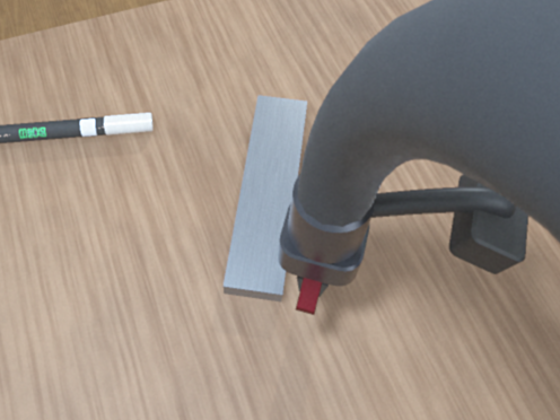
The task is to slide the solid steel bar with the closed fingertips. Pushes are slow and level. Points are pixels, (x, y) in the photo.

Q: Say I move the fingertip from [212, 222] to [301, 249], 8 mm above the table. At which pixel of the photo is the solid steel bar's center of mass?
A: [268, 189]

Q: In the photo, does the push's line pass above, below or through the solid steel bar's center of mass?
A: Below it

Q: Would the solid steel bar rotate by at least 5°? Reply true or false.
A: true
